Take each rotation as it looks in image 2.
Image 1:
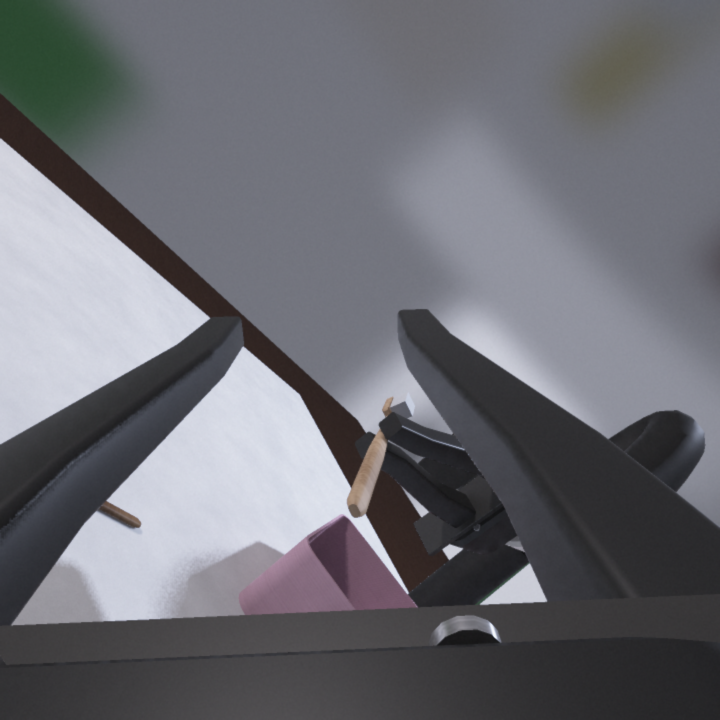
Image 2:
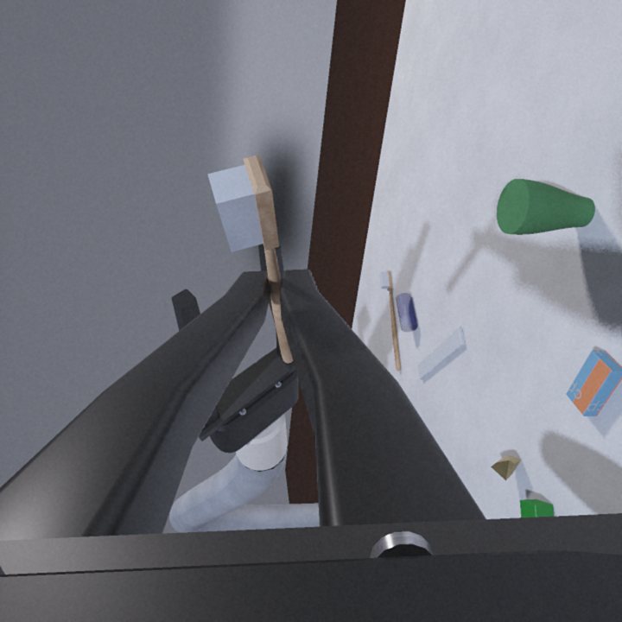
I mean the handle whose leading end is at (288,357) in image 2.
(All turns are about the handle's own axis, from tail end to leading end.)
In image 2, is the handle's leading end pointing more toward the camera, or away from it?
Away
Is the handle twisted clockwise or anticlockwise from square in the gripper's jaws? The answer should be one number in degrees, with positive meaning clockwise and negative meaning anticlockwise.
-15
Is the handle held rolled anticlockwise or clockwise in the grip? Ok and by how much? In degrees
Anticlockwise, 15°
